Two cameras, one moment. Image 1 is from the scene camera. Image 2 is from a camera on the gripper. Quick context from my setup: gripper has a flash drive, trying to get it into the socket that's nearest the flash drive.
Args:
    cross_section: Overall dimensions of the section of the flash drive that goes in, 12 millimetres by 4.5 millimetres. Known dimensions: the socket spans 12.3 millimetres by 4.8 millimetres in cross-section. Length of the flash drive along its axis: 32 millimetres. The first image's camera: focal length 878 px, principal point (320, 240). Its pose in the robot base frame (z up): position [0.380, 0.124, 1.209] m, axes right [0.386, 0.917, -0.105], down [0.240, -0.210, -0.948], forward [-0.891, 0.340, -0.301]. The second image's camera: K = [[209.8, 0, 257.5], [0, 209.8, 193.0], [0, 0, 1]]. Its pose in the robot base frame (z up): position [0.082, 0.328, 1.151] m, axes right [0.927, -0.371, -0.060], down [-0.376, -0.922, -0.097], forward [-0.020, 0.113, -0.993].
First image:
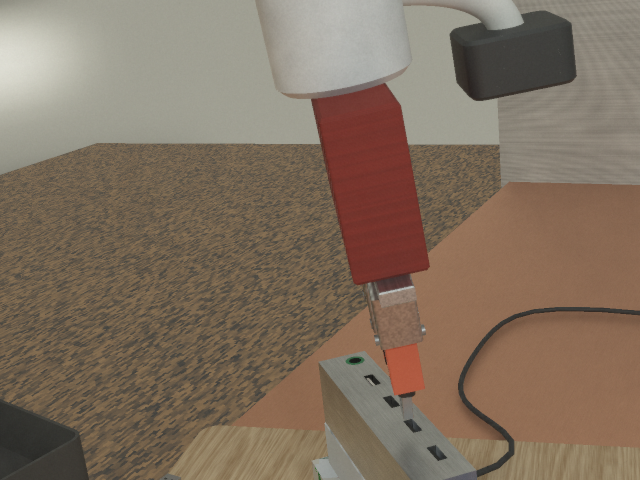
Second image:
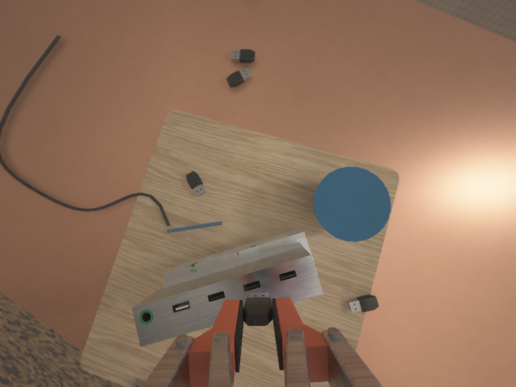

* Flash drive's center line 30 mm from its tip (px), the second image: (257, 318)
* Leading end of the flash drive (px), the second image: (259, 296)
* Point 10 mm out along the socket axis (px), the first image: (411, 406)
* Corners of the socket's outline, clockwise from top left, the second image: (242, 285), (259, 280), (261, 287), (244, 291)
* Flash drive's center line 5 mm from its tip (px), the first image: (406, 403)
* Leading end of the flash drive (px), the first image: (406, 412)
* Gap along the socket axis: 10.5 mm
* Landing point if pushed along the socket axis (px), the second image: (260, 290)
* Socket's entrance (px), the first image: (412, 425)

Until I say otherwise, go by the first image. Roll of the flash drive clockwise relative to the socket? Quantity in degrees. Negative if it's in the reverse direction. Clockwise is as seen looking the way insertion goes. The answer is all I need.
+15

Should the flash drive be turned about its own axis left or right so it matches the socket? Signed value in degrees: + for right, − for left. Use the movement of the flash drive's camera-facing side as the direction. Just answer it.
+15
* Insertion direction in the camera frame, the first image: [0.11, 0.95, 0.30]
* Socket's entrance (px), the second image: (251, 286)
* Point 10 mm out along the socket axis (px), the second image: (250, 291)

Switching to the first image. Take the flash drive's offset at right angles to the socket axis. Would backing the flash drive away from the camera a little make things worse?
No

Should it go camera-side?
No.
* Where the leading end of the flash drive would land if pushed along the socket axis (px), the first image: (408, 432)
